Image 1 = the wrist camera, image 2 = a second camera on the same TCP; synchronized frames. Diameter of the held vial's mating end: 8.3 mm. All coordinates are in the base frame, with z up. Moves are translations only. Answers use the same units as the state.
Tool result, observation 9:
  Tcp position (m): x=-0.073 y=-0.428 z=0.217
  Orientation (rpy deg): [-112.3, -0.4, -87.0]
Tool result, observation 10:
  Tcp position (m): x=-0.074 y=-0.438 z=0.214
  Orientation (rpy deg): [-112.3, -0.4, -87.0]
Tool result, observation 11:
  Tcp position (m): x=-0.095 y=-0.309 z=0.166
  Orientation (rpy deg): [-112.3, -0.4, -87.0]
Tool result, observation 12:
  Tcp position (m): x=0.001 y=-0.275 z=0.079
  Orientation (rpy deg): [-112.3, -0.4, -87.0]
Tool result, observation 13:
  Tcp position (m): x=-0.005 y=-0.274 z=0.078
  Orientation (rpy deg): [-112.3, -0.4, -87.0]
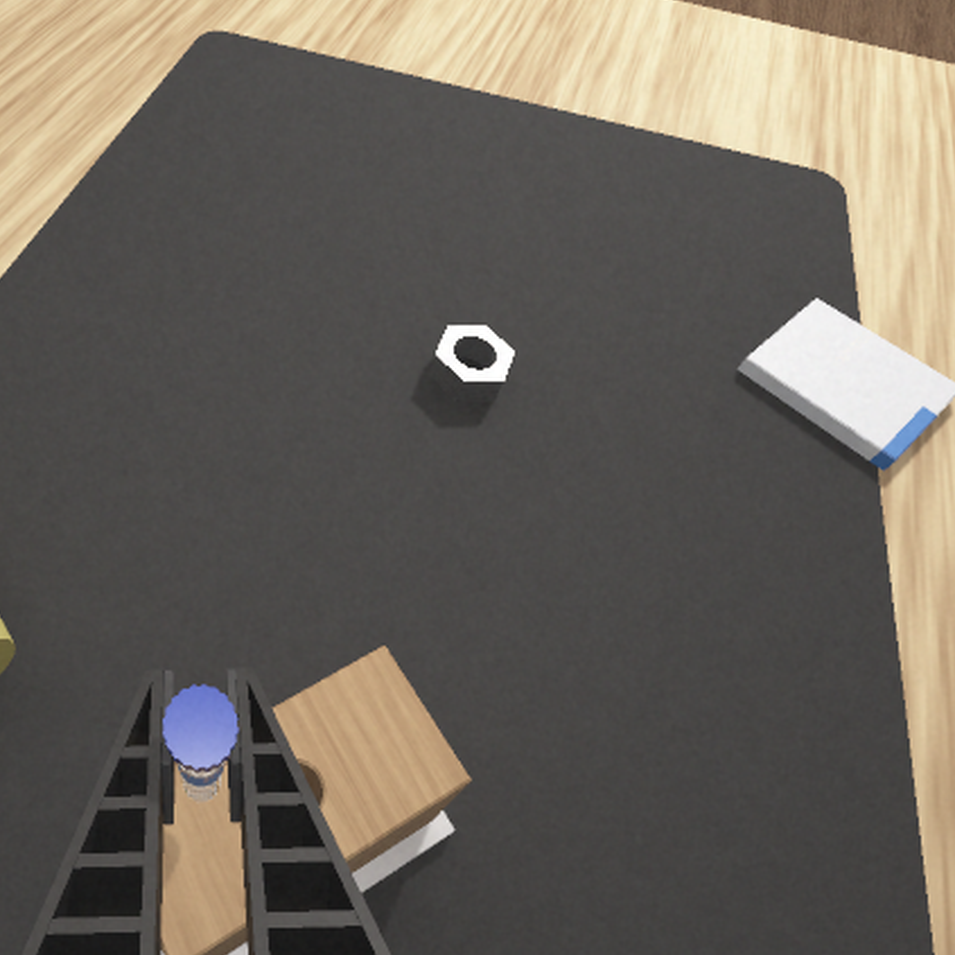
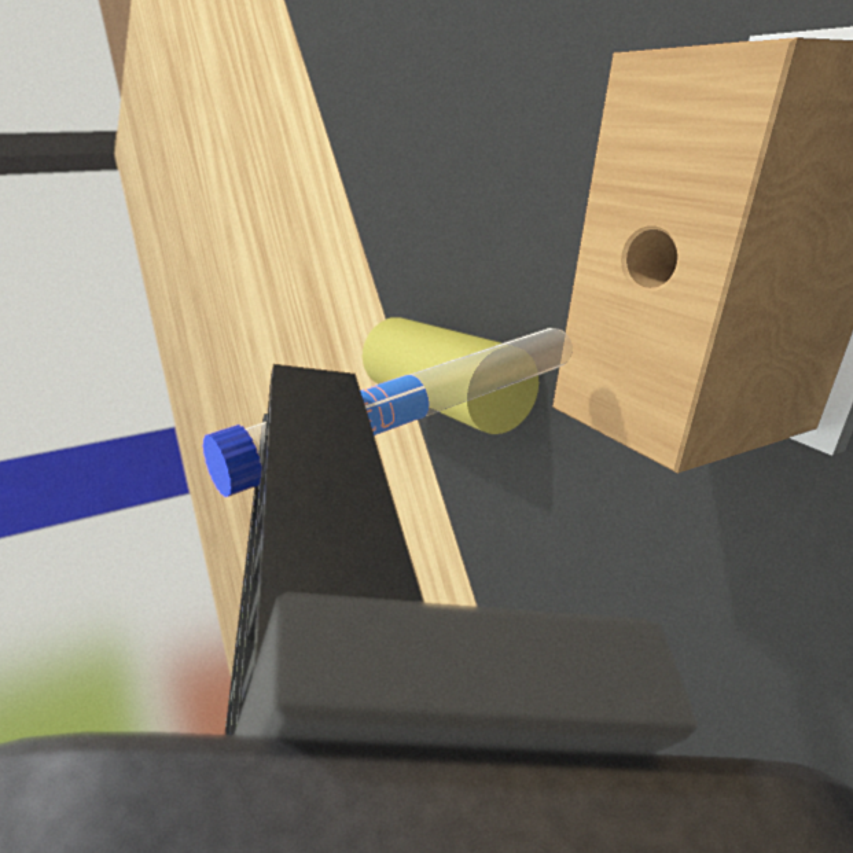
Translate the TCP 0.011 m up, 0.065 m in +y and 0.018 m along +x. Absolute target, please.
x=0.013 y=-0.209 z=0.089
